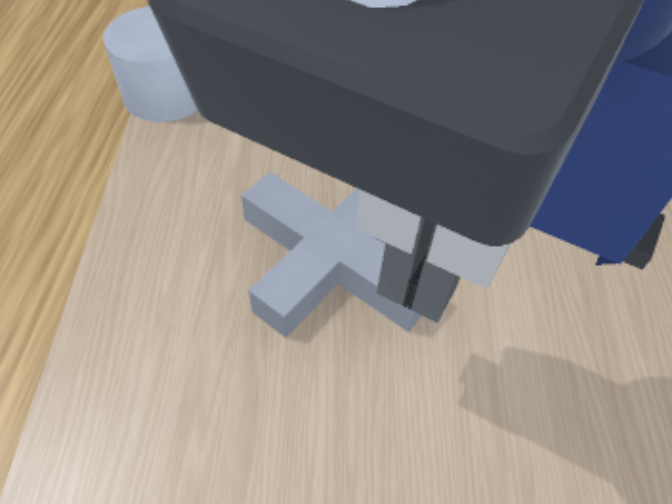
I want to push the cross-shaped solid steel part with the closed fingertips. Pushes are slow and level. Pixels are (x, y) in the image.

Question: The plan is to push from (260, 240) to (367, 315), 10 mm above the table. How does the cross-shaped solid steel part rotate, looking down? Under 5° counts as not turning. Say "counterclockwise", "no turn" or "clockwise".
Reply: counterclockwise
